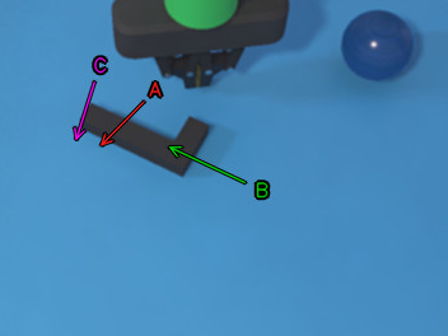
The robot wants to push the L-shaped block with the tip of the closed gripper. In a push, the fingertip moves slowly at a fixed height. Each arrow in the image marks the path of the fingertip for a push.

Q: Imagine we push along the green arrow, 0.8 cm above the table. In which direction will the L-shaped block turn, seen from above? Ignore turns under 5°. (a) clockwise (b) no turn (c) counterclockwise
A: b
